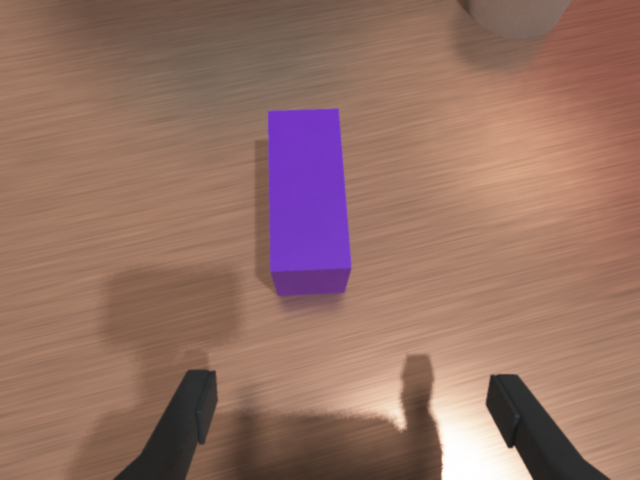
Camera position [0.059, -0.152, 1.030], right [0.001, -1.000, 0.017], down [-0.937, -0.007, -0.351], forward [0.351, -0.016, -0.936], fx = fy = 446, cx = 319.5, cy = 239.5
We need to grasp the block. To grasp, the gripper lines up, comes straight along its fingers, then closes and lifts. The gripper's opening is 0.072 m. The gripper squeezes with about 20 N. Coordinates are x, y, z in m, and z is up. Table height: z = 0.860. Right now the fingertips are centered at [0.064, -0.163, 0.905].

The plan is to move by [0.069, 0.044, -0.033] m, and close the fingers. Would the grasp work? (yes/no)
no
